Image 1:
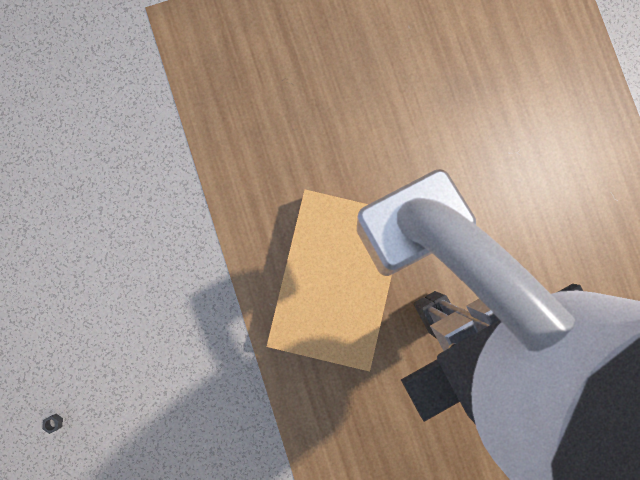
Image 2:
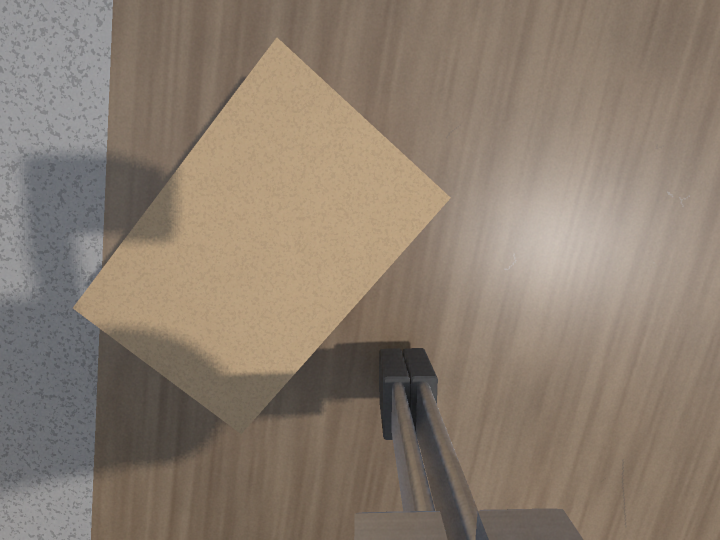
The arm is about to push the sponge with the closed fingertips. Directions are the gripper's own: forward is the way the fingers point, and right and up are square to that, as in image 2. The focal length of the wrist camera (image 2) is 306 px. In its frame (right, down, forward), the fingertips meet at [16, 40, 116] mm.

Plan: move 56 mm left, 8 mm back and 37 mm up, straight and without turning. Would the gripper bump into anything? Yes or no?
Yes

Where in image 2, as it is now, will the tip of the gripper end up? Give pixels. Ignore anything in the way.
[235, 290]

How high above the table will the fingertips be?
16 mm

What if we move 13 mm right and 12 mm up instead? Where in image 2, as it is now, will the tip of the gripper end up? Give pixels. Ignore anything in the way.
[436, 346]

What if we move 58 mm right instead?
[552, 372]

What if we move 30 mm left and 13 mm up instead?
[321, 345]
